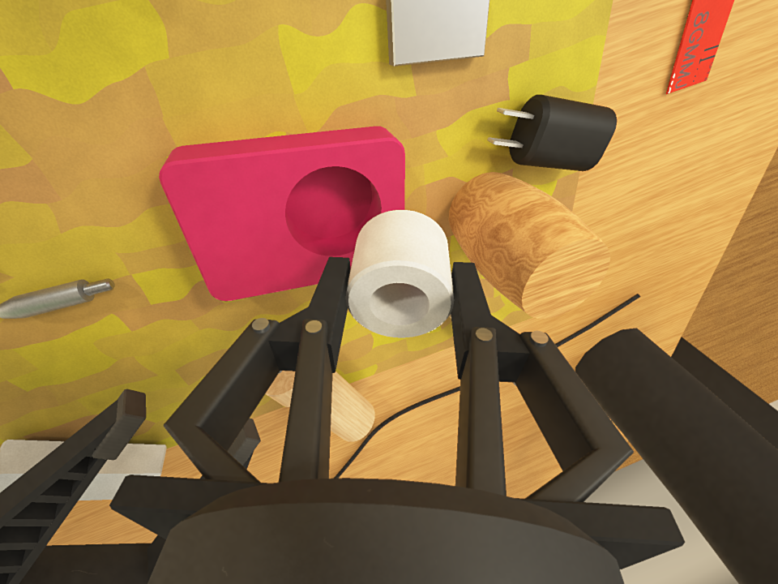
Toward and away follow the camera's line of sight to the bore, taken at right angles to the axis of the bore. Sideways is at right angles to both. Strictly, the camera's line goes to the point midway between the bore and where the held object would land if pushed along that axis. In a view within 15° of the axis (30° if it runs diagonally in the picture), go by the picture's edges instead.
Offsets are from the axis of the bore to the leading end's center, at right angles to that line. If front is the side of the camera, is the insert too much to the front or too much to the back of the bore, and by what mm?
Too much to the back, 14 mm.

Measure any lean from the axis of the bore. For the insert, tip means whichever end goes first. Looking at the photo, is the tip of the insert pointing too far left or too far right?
It's pointing too far right.

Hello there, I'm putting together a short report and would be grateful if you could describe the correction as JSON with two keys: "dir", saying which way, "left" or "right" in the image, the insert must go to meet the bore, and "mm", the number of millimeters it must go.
{"dir": "left", "mm": 18}
